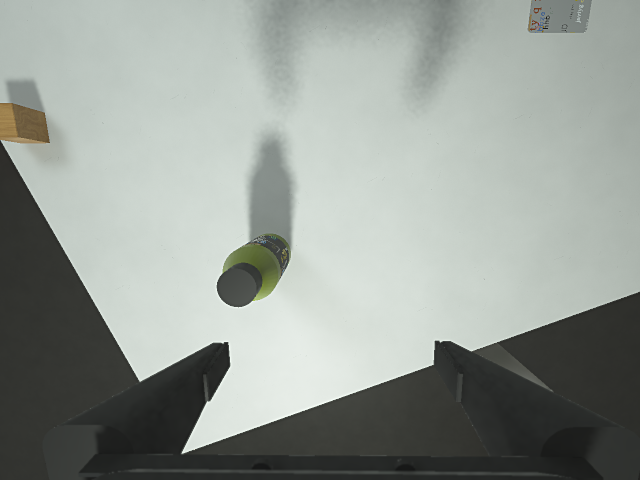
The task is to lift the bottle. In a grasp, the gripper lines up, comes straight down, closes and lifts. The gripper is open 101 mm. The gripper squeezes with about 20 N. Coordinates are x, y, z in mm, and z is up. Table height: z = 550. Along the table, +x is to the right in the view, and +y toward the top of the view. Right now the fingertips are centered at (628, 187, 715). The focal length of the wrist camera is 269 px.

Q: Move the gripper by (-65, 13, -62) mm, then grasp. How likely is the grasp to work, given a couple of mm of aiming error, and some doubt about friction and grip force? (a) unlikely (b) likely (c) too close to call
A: b

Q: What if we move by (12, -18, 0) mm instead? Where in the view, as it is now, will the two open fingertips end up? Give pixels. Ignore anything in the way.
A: (255, 385) and (456, 385)
